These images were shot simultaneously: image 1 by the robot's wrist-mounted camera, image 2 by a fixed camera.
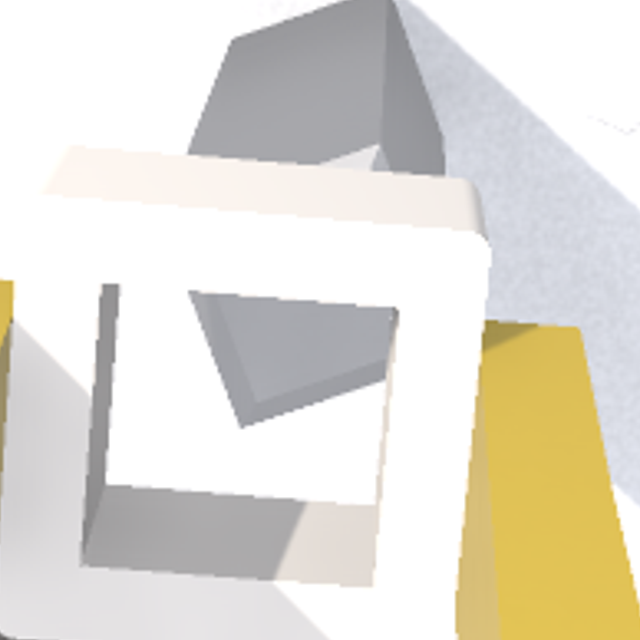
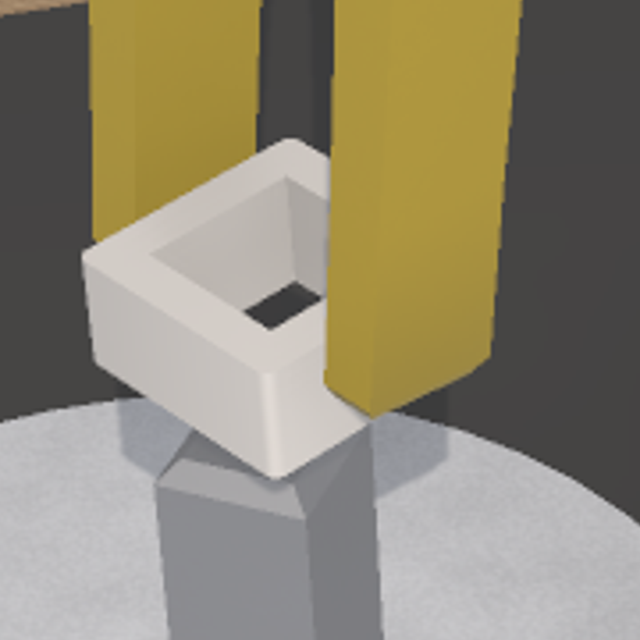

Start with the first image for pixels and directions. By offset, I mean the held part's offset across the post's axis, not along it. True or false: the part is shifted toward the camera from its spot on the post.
False
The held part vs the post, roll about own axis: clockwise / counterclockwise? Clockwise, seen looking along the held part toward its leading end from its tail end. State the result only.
clockwise
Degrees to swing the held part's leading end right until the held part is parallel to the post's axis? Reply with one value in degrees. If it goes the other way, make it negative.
+1
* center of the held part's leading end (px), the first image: [251, 366]
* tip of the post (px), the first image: [308, 297]
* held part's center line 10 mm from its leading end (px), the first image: [240, 427]
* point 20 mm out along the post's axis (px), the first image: [292, 411]
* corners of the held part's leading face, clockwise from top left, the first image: [52, 141], [482, 178], [442, 582], [24, 549]
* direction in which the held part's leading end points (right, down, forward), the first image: [-0.03, -0.16, 0.99]
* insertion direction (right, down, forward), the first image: [-0.01, -0.17, 0.99]
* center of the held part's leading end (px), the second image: [287, 357]
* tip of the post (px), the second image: [261, 435]
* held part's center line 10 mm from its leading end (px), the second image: [279, 265]
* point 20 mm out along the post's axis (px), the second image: [247, 255]
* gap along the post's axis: 10 mm
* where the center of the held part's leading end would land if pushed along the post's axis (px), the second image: [294, 442]
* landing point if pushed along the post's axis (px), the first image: [261, 314]
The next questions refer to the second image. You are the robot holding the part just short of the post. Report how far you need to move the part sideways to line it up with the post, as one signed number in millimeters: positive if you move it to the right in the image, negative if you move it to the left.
-3 mm
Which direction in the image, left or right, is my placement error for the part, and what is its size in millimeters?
Right, 3 mm
